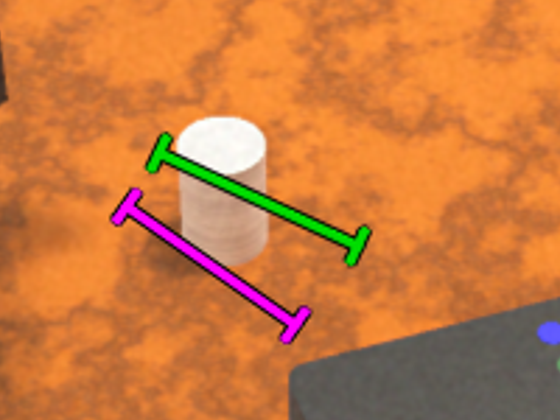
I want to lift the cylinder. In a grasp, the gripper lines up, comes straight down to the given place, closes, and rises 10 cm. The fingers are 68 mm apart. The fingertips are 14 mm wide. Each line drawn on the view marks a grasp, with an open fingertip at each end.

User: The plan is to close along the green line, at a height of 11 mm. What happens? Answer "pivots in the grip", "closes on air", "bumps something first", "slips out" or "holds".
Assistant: holds
